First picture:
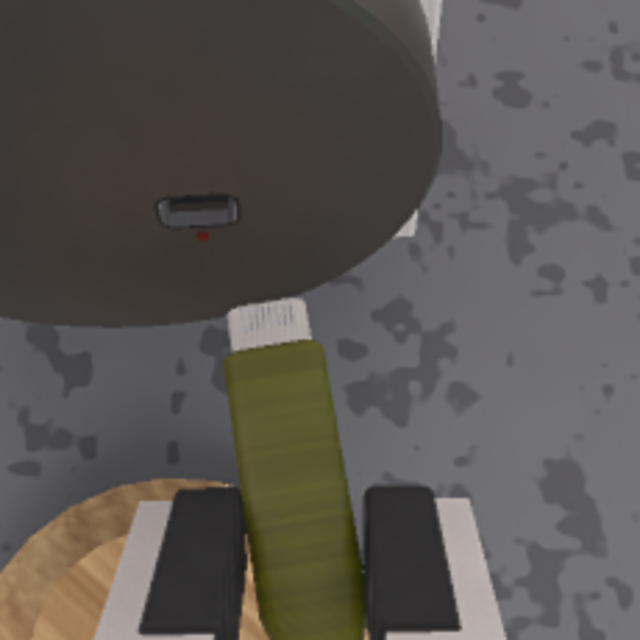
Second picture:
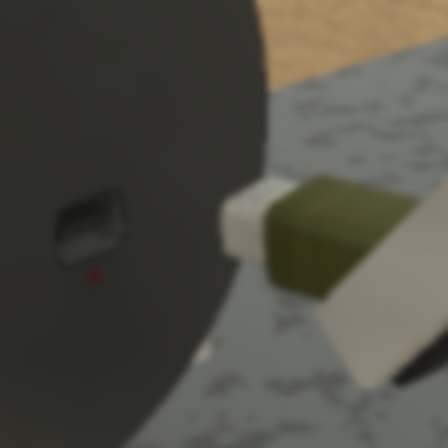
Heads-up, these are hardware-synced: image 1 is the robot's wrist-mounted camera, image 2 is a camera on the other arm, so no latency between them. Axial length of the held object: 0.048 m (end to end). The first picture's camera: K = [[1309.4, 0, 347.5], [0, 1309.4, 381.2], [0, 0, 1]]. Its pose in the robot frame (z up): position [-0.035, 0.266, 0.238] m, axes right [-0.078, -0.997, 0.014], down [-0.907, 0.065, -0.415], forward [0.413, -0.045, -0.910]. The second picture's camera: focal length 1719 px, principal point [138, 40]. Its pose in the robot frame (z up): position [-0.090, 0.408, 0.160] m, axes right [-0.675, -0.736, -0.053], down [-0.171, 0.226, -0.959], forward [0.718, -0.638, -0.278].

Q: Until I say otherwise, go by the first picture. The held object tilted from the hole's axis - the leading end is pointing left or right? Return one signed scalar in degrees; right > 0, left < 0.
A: -5
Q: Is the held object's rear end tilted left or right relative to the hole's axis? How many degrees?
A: right, 5 deg
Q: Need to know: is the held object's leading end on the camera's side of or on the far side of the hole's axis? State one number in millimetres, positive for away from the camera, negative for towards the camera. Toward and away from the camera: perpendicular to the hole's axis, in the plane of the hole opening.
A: -4
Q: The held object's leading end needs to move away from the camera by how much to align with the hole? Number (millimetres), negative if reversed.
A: 4
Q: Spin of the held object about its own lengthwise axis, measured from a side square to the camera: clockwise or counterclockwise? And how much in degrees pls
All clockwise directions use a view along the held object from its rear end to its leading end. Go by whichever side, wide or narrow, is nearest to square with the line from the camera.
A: counterclockwise, 1 deg
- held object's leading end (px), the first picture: [267, 313]
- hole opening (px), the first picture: [198, 211]
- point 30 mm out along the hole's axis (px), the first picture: [205, 401]
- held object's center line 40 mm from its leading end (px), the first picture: [312, 598]
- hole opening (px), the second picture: [90, 228]
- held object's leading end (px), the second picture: [248, 215]
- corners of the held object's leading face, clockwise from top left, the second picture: [219, 203], [273, 173], [277, 226], [223, 258]
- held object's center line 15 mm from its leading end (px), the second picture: [349, 243]
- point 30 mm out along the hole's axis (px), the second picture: [261, 293]
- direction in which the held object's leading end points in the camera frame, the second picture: [-0.74, -0.15, 0.66]
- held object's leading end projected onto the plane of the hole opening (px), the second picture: [141, 179]
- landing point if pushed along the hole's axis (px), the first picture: [259, 192]
